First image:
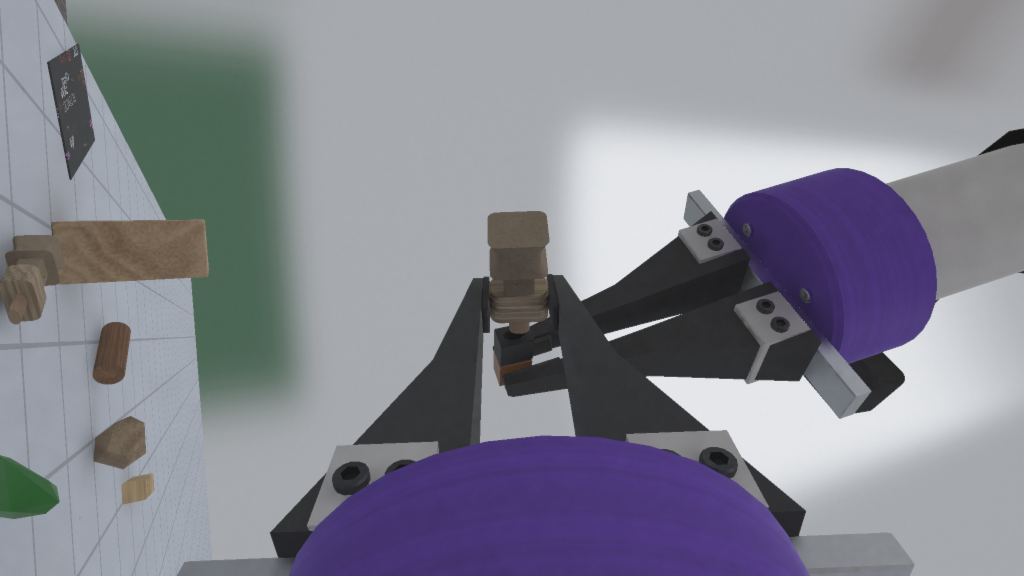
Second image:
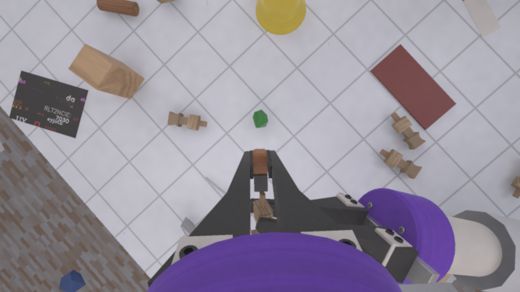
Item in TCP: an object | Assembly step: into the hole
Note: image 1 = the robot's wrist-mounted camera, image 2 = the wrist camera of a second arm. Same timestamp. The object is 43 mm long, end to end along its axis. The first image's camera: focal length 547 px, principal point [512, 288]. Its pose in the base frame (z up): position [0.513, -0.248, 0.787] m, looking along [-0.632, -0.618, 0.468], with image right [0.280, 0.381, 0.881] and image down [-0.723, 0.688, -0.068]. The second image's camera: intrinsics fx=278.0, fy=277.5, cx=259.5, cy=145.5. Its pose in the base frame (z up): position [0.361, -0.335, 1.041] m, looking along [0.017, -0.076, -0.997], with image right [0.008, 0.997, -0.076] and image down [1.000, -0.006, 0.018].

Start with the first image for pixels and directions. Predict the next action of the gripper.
Swing the object's tail end 3° right, pivoting on its tip. Twist it 15° counterclockwise, as seen from its tail end. Shift the object 1.6 mm left. Then guide it straight in.

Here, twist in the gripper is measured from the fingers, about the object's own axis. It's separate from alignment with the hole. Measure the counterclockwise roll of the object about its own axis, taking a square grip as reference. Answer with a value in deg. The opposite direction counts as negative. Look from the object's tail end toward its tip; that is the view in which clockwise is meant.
0
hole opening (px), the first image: [514, 334]
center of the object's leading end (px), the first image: [519, 329]
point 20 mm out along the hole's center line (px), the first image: [517, 292]
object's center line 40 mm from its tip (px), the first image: [517, 238]
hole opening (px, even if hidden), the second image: [260, 188]
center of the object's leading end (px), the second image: [262, 193]
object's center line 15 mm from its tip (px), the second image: [262, 214]
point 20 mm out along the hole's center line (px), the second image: [261, 216]
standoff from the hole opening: 2.9 mm
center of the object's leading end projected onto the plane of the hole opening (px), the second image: [262, 188]
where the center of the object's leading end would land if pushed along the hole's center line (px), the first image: [519, 335]
